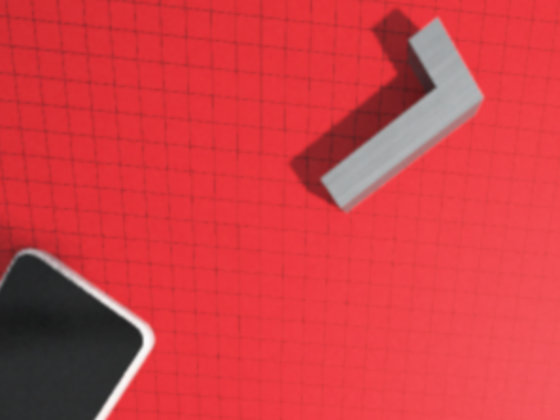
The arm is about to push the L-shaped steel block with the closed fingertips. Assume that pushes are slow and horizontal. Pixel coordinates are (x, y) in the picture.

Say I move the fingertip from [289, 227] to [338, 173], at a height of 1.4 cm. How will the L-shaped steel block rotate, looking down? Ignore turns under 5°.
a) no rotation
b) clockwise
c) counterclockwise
a
